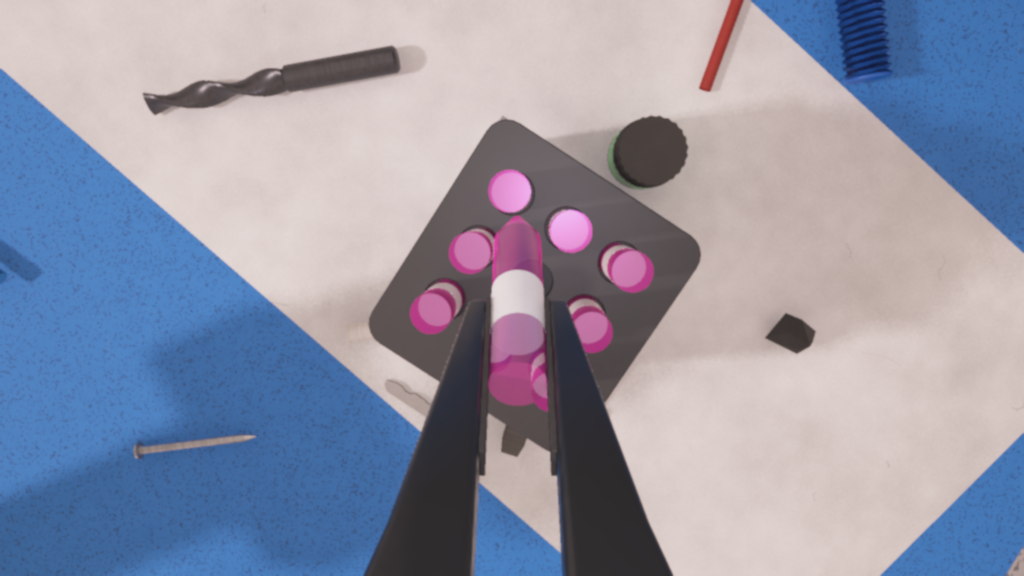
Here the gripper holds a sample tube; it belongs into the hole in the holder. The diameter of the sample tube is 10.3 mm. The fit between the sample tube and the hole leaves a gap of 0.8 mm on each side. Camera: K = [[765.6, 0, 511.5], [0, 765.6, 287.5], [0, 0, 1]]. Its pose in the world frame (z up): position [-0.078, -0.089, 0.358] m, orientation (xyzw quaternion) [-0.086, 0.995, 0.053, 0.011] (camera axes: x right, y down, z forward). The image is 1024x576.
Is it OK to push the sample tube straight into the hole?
No. Swing the sample tube's rear end 30 degrees up in the image, pivoting on its tip. Move the sample tube 3.1 mm right and 18.1 mm down in the image. Then guide it straight in.
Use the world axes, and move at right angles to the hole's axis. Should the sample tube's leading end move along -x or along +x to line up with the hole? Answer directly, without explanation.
-x
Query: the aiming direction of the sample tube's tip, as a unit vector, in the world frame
[0.11, -0.49, -0.86]
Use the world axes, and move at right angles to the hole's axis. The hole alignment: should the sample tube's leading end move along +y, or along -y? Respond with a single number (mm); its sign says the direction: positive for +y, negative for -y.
17.3
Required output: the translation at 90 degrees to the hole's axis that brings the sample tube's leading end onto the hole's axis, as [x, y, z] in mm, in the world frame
[-6.1, 17.3, 0.0]
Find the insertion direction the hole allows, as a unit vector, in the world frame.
[0.00, 0.00, -1.00]
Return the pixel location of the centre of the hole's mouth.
(531, 281)
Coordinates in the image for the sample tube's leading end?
(517, 220)
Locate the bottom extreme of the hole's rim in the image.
(531, 302)
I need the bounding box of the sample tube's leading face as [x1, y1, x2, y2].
[511, 216, 523, 225]
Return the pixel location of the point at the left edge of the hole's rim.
(510, 281)
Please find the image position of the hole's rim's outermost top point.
(531, 260)
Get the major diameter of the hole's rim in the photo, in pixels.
41
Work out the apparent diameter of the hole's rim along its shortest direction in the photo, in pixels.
41
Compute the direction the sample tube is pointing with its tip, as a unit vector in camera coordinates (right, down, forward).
[0.00, -0.59, 0.81]
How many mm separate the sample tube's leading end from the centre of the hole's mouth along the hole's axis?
Unclear when looking along the axis: roughly 31 to 54 mm. A look from the side would help.
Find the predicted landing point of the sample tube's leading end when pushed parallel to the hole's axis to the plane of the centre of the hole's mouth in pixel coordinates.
(520, 218)
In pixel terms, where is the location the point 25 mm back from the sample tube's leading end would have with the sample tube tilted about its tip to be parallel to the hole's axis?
(514, 223)
